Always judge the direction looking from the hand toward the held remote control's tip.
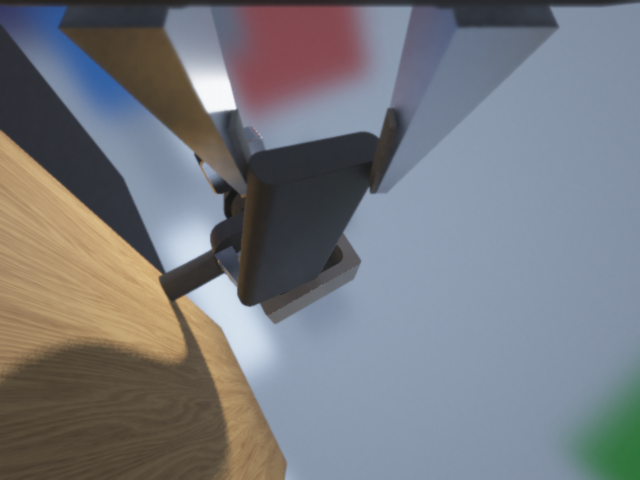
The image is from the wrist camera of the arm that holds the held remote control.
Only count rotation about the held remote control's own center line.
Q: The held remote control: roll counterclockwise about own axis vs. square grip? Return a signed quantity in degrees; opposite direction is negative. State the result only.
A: 29.4
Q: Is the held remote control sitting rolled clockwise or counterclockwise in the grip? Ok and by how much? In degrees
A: counterclockwise, 29.4°
